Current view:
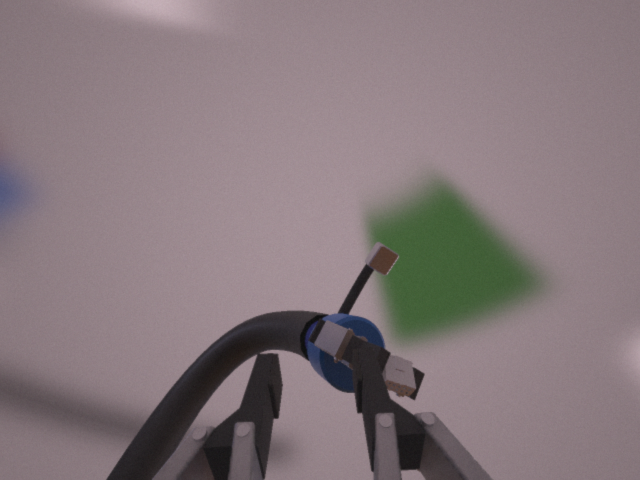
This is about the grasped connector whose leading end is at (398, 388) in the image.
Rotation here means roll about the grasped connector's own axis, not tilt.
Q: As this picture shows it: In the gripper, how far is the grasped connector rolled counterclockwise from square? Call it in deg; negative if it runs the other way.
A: 16
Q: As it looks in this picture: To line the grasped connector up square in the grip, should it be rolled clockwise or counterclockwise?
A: Clockwise
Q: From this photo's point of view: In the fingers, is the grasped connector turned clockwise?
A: No
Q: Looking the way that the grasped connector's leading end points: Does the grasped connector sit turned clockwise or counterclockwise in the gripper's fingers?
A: Clockwise
